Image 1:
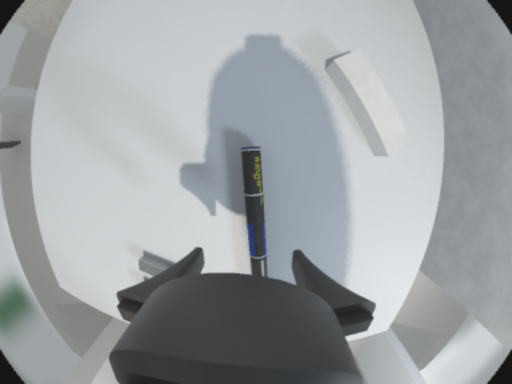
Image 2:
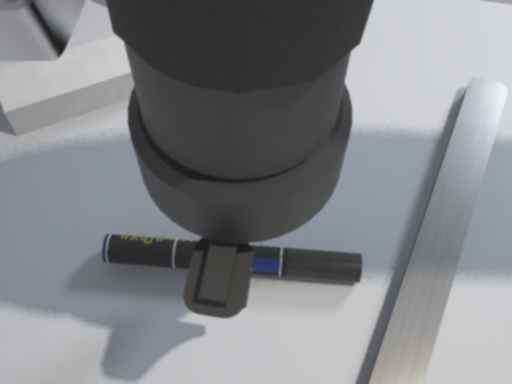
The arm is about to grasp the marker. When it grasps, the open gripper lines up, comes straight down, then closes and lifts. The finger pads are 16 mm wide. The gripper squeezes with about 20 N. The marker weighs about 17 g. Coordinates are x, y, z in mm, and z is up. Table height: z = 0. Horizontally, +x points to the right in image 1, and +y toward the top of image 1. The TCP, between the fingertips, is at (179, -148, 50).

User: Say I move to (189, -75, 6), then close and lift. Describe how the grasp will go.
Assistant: It's held firmly, and lifts cleanly.

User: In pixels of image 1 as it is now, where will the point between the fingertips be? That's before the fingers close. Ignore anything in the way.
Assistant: (262, 151)

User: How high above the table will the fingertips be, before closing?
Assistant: 6 mm
